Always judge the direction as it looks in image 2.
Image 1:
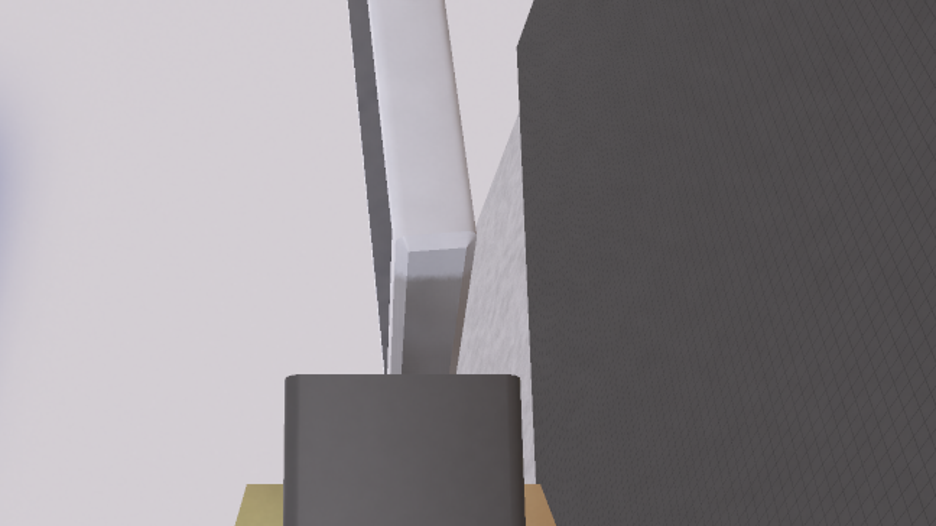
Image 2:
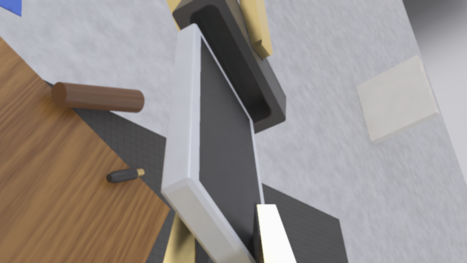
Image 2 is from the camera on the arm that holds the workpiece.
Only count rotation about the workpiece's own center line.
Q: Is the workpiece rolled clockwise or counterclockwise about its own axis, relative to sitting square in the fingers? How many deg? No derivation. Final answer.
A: Counterclockwise, 29°

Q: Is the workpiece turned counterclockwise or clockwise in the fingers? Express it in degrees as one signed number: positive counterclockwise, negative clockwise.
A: +29
